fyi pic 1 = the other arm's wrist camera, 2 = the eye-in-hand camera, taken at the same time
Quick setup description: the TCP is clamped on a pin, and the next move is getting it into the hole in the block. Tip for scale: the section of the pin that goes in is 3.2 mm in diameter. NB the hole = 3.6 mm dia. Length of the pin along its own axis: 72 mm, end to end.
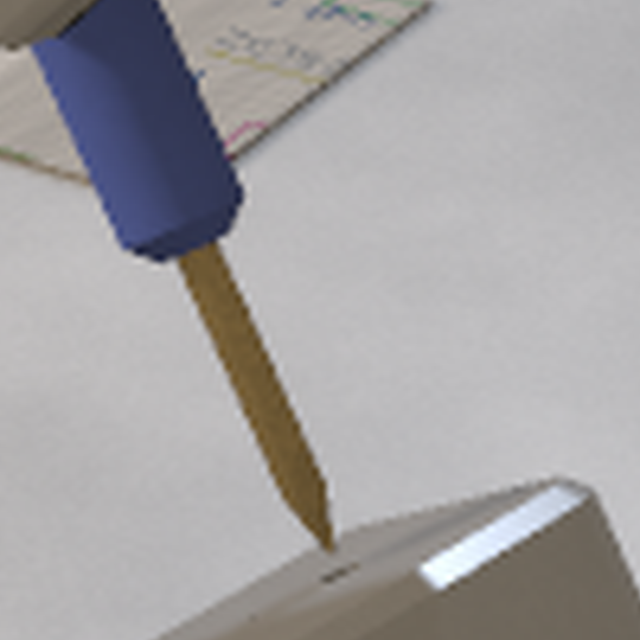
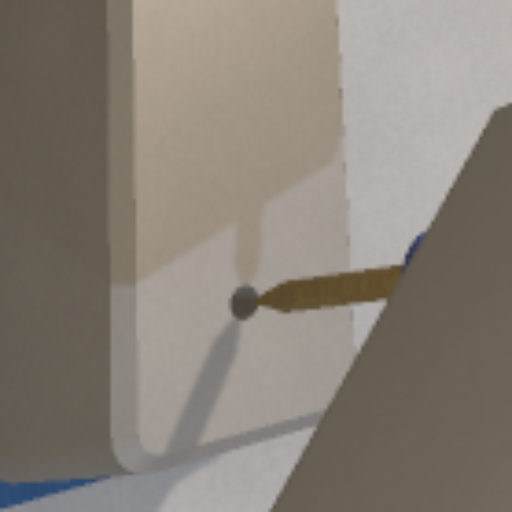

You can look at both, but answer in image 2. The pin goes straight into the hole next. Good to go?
Yes. It's lined up and straight, so guide it straight in.
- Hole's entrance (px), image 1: [340, 572]
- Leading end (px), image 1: [332, 554]
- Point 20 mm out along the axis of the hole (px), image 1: [224, 313]
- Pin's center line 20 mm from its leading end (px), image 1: [215, 294]
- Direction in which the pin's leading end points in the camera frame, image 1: [0.41, 0.91, 0.08]
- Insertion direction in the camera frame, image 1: [0.41, 0.91, 0.08]
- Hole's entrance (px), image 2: [244, 302]
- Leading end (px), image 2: [254, 301]
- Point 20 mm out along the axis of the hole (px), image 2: [384, 283]
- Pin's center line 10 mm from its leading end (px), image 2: [322, 291]
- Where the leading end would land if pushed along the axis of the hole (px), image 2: [244, 302]
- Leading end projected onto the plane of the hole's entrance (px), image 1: [340, 573]
